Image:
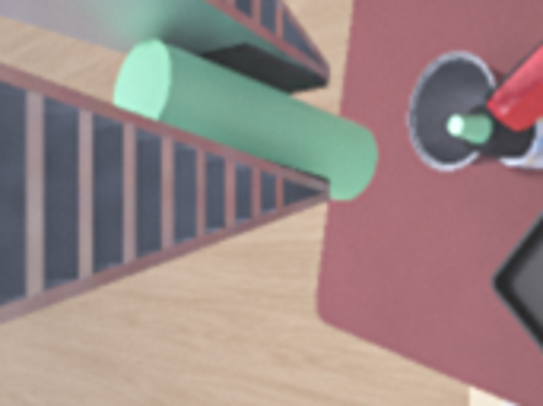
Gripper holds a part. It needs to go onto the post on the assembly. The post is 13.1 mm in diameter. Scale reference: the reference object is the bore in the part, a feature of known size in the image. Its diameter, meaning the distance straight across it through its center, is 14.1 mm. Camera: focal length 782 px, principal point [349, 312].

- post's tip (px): [455, 125]
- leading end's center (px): [348, 162]
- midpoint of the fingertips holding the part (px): [293, 138]
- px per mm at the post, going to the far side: 3.3
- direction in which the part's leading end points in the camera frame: [0.67, 0.10, 0.74]
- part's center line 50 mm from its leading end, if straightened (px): [127, 141]
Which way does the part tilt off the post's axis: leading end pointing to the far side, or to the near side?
far side
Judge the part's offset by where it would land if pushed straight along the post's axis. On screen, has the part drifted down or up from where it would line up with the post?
Down
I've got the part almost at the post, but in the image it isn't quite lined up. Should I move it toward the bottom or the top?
top
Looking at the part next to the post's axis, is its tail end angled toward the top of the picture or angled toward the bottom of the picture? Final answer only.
up
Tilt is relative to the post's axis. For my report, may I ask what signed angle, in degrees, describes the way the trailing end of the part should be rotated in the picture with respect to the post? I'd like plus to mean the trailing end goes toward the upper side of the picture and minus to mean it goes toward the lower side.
-10°
